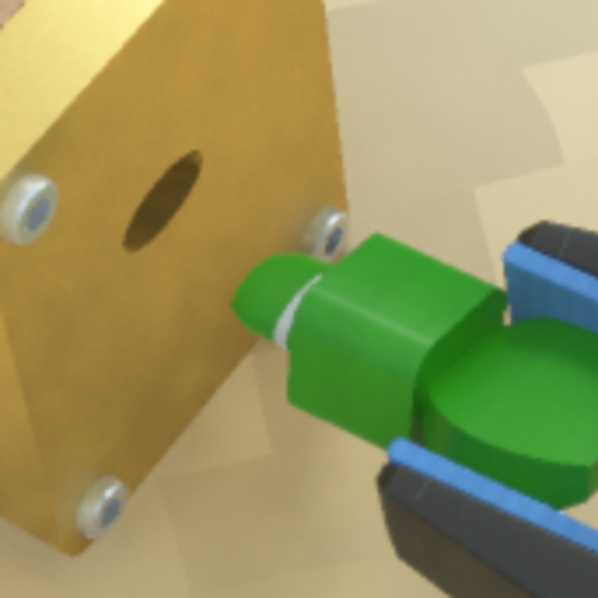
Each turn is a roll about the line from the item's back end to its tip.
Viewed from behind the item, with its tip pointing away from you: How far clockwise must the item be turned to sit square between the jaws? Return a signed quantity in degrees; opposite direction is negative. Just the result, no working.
-26

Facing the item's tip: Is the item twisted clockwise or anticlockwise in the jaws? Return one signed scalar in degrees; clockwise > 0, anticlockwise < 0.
-26
